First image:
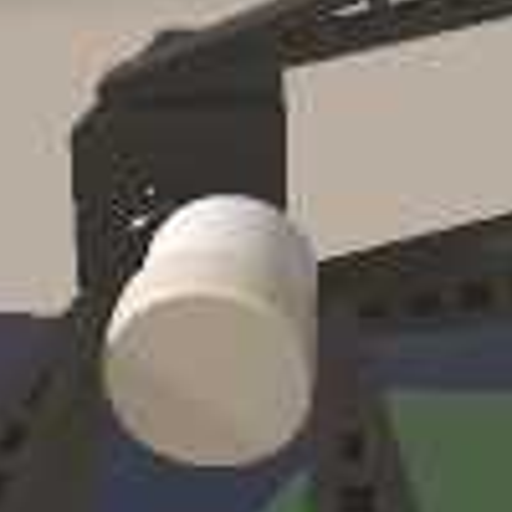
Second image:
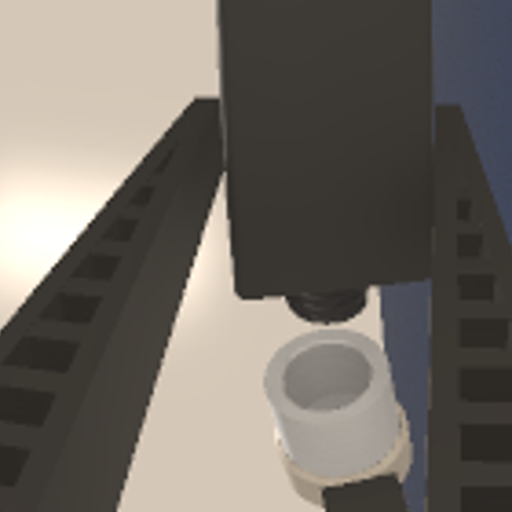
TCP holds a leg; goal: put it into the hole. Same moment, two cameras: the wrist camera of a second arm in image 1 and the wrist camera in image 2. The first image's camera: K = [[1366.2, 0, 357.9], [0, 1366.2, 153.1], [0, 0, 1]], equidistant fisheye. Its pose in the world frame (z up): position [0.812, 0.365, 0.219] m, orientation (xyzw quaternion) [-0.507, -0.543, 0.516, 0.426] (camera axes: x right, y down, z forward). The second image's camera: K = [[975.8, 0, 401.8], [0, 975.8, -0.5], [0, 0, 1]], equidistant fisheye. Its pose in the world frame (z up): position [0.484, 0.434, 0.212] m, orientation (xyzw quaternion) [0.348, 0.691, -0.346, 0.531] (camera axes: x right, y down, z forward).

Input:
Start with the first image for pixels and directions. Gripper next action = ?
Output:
Swing the leg's back end 8° nearer to the camera, pivoting on its tip. Move the leg 9 mm to the right and 6 mm nearer to the camera. Then slide it straight in.
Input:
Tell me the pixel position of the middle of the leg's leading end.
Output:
(170, 261)
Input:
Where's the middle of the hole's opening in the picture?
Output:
(232, 273)
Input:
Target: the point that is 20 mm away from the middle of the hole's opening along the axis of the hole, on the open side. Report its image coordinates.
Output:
(247, 211)
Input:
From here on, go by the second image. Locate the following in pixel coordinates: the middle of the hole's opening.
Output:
(326, 374)
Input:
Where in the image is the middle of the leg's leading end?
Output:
(327, 299)
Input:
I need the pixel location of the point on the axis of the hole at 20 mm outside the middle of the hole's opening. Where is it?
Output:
(308, 301)
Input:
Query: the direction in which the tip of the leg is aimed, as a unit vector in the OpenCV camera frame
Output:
[-0.01, 0.92, 0.39]
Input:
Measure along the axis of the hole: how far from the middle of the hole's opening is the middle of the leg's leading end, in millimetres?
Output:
9 mm
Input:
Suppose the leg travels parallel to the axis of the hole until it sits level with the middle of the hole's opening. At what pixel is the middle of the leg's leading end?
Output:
(334, 332)
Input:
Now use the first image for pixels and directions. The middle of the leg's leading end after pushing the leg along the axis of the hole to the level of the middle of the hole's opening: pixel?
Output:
(160, 291)
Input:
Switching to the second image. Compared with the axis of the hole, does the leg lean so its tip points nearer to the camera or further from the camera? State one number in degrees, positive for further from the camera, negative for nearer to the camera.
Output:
-3
